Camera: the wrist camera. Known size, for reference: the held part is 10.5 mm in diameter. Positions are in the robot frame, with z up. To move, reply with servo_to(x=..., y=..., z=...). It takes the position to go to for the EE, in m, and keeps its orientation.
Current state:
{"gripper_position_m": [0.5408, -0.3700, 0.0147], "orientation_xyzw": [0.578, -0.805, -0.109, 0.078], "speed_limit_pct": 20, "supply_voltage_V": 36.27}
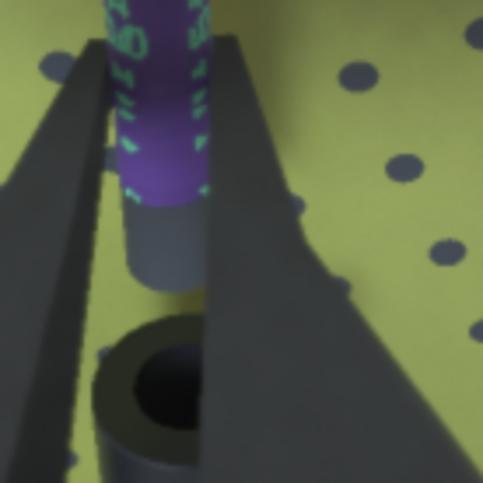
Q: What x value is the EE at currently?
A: 0.5408
